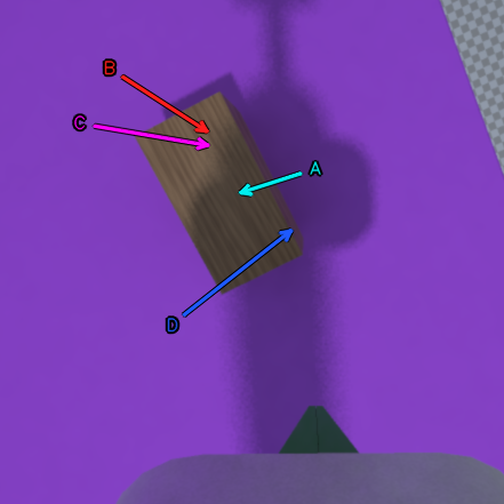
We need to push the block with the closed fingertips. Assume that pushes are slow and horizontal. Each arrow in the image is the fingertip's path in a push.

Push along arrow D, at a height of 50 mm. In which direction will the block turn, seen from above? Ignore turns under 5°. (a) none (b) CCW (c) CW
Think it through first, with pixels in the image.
The push goes from (184, 314) to (290, 230).
In the image, it goes mostly right.
The center of mass is at (231, 195).
The push's line passes below the center of mass.
Pushing right, below the center of mass, turns it counterclockwise.
Answer: b
